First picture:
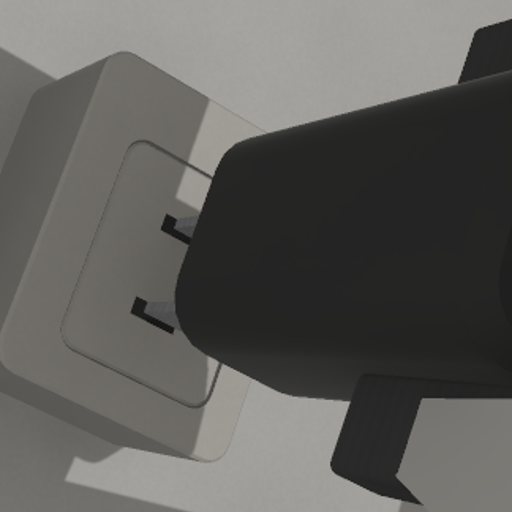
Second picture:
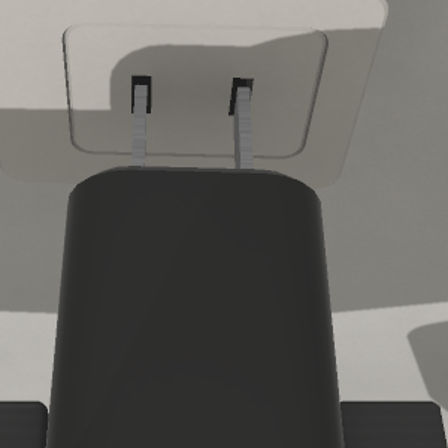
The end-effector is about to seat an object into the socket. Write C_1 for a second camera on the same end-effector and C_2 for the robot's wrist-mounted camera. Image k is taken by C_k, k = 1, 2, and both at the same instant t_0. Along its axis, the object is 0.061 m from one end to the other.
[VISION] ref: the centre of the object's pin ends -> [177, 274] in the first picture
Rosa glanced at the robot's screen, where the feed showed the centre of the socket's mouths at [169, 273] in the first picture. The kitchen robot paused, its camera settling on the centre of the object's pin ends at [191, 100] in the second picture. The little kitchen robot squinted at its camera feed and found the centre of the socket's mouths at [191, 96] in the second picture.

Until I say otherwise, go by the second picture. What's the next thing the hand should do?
It's lined up and straight, so push it straight in.

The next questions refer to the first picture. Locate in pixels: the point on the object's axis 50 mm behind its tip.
[497, 249]

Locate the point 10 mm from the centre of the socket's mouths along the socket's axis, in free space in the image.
[214, 270]

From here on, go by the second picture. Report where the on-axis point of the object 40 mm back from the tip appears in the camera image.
[191, 397]

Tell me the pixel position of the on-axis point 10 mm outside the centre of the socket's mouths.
[191, 158]

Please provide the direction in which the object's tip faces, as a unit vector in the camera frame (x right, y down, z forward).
[0.03, -0.81, 0.59]

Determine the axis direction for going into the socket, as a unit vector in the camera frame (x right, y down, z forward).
[0.03, -0.81, 0.59]

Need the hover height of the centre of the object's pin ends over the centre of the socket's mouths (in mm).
1.2 mm

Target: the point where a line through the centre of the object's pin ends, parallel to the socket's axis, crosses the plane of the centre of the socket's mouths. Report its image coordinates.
[191, 93]

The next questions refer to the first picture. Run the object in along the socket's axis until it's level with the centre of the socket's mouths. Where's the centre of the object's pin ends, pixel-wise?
[172, 275]

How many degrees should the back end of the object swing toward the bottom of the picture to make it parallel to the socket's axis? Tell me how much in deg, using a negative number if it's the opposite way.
0
